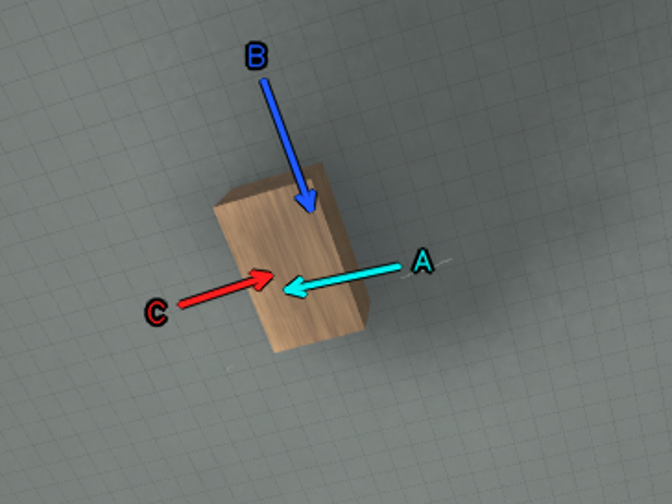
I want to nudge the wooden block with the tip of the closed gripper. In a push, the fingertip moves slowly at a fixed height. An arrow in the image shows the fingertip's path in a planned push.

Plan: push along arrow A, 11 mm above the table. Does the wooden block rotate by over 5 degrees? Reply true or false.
true
